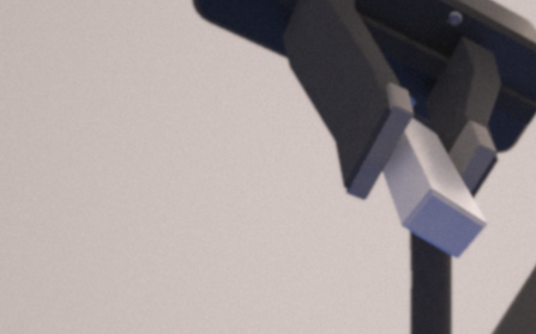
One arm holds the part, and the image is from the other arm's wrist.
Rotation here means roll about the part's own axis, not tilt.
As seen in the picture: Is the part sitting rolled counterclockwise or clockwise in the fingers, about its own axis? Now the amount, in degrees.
10.2 degrees clockwise
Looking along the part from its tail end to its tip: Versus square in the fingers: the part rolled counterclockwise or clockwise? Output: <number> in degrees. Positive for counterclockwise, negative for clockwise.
10.2
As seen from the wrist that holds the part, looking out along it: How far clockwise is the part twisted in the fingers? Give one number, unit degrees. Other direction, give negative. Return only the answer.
-10.2
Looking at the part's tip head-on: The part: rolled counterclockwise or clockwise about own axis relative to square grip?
clockwise
